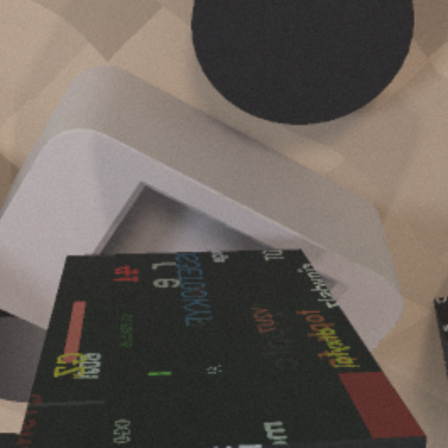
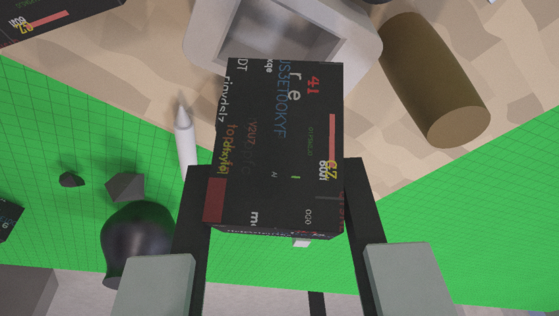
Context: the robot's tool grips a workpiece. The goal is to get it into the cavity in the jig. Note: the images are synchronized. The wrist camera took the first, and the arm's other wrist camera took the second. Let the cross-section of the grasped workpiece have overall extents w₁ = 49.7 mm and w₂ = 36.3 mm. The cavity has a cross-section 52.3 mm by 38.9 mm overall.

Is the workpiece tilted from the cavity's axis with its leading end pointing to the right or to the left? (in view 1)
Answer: left

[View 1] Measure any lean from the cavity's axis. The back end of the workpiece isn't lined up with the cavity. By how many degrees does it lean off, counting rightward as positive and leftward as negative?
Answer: +6°

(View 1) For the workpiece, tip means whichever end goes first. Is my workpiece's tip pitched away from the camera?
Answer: Yes.

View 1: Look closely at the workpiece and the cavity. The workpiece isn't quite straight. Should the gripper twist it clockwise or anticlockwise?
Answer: clockwise

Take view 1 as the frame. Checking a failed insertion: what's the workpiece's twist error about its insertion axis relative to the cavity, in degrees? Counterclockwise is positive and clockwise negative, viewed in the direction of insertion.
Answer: 30°

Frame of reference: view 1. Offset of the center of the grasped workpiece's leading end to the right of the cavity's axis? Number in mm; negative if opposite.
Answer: -3.0

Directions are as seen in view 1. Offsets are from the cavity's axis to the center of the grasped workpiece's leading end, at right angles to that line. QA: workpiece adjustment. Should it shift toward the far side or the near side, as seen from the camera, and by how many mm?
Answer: Far side, 6.6 mm

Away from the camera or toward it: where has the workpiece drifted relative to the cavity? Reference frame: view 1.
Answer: Toward it
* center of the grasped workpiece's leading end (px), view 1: (185, 335)
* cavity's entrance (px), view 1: (201, 296)
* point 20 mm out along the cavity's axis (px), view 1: (197, 363)
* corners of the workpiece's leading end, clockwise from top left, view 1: (66, 254), (300, 248), (299, 413), (67, 425)
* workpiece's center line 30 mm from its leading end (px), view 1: (196, 411)
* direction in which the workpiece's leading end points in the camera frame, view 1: [-0.10, -0.03, 0.99]
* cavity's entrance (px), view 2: (278, 50)
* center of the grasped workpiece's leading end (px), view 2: (285, 83)
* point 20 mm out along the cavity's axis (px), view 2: (279, 72)
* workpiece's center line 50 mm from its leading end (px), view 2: (278, 182)
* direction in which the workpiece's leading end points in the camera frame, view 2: [0.07, -0.93, 0.35]
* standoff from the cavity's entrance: 19.1 mm
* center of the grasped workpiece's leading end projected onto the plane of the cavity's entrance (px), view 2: (283, 61)
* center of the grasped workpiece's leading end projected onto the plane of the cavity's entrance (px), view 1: (190, 274)

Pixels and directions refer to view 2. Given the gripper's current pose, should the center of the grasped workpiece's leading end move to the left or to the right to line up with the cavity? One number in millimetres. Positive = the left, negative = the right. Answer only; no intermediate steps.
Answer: 2.3
